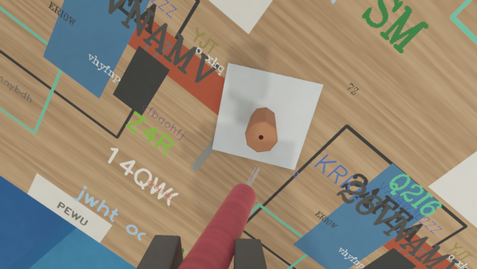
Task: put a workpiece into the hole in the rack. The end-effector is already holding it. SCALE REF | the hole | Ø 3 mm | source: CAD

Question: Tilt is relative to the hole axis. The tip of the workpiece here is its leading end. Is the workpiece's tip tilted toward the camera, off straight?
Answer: No.
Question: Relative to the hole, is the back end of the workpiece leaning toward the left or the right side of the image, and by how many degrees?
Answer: Toward the left side, 8.2 degrees
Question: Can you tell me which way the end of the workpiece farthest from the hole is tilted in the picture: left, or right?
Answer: Left
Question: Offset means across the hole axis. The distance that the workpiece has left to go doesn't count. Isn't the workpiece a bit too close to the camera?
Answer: No
